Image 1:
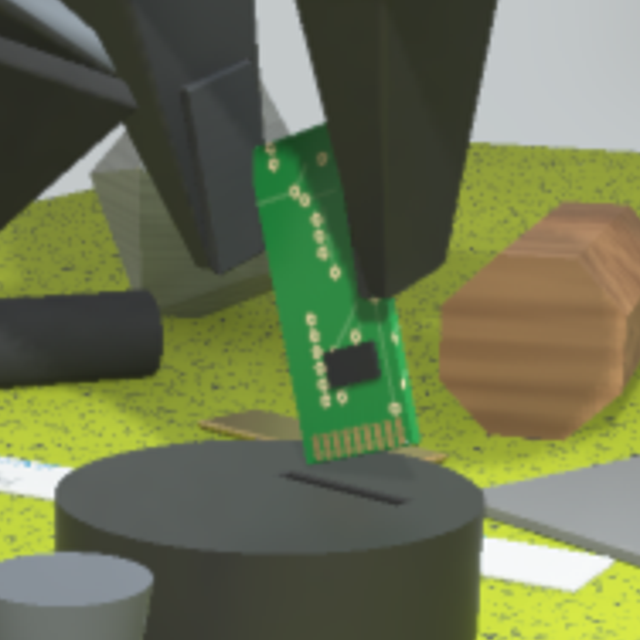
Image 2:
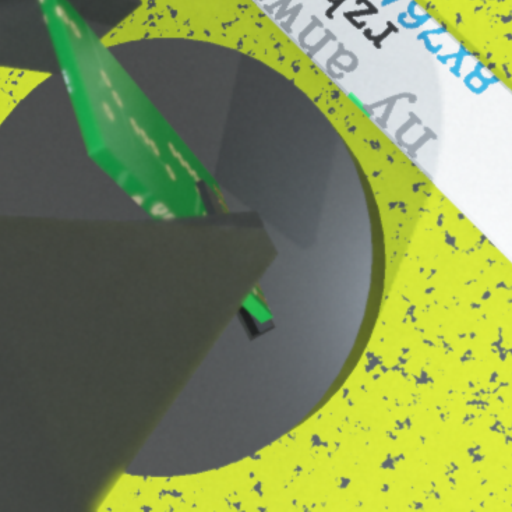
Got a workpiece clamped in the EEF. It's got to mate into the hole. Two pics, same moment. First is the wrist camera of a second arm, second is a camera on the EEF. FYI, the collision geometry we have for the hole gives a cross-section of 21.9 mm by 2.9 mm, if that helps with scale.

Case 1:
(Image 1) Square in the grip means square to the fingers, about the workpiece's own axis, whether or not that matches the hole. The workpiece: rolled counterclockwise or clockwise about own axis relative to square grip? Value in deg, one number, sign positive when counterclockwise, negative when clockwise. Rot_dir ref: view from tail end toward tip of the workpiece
-3

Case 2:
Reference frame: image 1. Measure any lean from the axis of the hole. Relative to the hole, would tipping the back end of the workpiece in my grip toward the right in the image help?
Yes

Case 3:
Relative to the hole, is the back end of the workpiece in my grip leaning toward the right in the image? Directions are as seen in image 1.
No

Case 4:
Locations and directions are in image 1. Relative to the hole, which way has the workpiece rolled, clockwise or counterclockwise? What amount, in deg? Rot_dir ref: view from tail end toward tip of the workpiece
Clockwise, 2°

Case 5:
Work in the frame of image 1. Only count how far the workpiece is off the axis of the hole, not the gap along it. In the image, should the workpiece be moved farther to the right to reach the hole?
No

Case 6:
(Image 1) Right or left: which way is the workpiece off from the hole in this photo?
It's off to the right.

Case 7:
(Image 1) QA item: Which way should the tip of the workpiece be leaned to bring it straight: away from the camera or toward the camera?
The tip should be leaned 14° away from the camera.

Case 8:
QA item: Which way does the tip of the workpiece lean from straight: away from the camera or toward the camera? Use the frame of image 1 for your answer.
The tip leans 14° toward the camera.

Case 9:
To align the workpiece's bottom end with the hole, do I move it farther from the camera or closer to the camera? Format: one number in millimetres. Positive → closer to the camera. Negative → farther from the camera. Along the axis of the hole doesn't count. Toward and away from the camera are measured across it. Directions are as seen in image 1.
+1.8

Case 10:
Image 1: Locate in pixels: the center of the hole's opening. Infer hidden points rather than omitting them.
(341, 487)

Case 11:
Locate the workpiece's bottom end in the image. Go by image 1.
(362, 454)

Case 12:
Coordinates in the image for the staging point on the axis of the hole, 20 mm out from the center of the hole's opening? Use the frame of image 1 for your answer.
(345, 346)

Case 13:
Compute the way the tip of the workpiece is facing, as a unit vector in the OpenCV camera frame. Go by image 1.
[0.19, 0.98, 0.05]

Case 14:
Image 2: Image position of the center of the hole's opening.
(222, 256)

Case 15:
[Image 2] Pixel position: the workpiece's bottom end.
(238, 250)

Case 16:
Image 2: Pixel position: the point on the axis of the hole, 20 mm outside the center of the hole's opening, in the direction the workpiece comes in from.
(176, 246)

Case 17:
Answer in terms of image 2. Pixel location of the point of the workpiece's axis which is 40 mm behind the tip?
(96, 92)

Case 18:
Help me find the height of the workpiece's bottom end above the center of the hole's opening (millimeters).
4.3 mm

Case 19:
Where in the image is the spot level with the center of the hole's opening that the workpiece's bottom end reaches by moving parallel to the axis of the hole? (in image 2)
(246, 252)

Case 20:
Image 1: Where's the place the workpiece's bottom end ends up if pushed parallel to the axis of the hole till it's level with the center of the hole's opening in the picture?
(361, 484)

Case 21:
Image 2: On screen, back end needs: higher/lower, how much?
Lower, 18°

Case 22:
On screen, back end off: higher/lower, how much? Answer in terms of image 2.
Higher, 18°
